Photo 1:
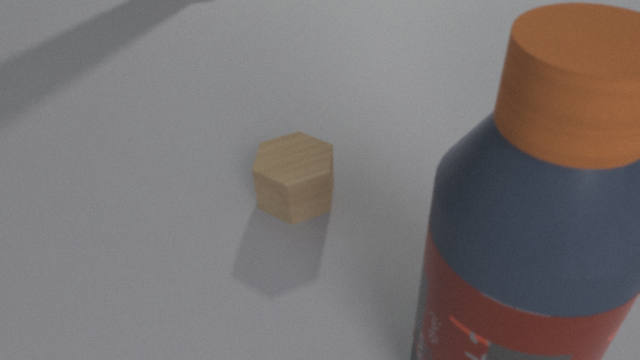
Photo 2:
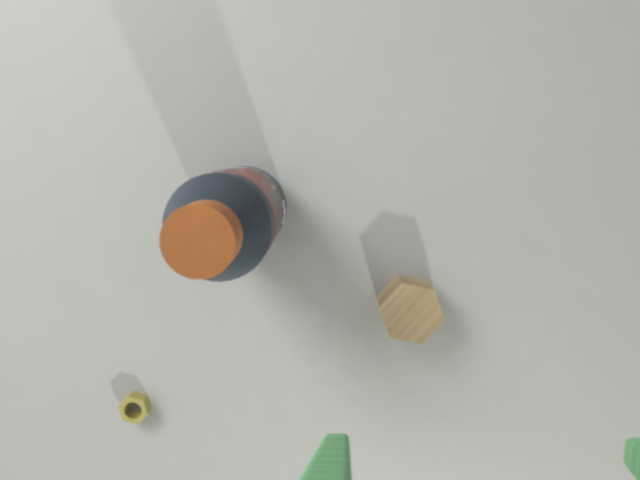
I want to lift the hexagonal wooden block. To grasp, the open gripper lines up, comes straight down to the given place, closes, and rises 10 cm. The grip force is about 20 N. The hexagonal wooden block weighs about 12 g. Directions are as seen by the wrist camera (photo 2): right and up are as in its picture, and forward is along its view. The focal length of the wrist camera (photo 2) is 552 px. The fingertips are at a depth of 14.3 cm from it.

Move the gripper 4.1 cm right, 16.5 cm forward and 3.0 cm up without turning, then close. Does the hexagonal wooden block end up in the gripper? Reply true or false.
false

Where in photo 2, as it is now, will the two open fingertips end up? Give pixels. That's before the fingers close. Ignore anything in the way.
[406, 282] and [534, 283]

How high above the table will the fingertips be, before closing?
1.4 cm

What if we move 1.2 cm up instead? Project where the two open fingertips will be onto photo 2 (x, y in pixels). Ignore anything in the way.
[348, 401] and [624, 405]

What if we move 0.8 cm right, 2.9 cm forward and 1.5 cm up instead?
[369, 364] and [598, 367]
